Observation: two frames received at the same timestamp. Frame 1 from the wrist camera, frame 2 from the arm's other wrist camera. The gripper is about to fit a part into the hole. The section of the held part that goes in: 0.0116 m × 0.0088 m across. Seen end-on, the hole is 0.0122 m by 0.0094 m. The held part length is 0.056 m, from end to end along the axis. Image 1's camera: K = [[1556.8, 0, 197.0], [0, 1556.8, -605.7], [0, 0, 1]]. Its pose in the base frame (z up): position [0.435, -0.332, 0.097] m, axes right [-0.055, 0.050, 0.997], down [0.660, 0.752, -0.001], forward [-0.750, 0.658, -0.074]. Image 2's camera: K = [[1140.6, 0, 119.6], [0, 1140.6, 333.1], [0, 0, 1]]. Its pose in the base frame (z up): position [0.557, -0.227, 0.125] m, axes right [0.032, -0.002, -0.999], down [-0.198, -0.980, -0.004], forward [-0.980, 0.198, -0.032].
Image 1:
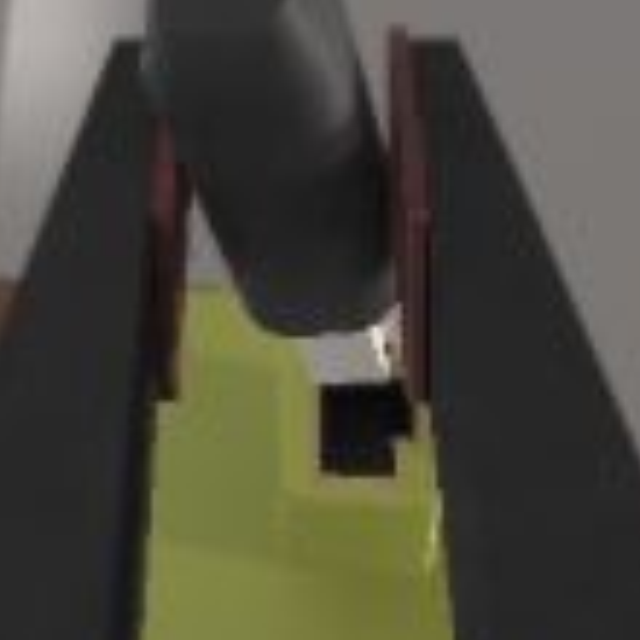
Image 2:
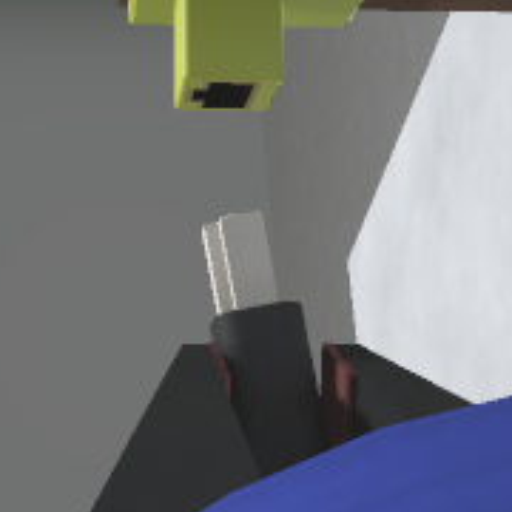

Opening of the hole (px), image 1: (356, 406)
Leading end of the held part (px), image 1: (347, 314)
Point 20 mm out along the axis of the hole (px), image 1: (360, 317)
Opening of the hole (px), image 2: (227, 95)
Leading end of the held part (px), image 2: (236, 221)
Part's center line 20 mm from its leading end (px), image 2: (259, 343)
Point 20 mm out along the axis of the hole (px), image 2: (229, 216)
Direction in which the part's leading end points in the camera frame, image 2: [-0.17, -0.98, 0.11]
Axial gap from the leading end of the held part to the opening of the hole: 20.8 mm
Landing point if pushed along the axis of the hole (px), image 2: (235, 95)
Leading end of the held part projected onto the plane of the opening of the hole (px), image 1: (344, 406)
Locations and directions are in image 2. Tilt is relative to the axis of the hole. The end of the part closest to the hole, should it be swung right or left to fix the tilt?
It should be swung right.
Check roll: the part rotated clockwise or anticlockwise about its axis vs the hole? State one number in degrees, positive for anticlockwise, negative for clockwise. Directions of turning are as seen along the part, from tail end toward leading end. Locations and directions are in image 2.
+2
